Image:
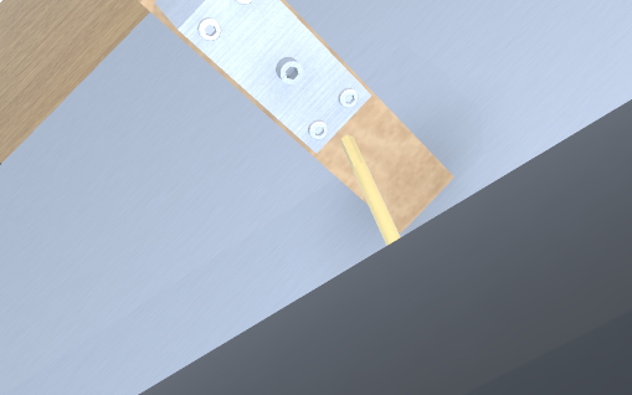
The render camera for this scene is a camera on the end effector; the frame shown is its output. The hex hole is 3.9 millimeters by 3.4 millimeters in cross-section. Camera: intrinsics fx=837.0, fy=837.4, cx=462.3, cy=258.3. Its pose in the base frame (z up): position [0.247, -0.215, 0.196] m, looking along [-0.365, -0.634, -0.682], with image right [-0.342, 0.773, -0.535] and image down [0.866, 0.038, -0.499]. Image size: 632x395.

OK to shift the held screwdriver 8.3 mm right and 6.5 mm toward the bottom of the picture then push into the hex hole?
Not yet. Swing the held screwdriver's back end 7 degrees right and 12 degrees toward the top of the picture, pivoting on its leading end. Turn it 9 degrees counterclockwise, as seen from its back end. Then make that move, and guide it straight in.
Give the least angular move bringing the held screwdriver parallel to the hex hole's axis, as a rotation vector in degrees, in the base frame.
[4, -3, 14]
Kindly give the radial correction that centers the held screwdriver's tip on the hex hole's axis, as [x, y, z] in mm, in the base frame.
[-2.2, 1.3, -10.2]
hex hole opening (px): (292, 73)
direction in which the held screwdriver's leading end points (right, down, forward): [-0.36, -0.68, 0.64]
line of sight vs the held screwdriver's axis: 39 degrees
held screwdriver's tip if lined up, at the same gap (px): (384, 159)
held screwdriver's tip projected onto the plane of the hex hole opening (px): (259, 54)
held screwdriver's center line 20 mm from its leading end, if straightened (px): (386, 178)
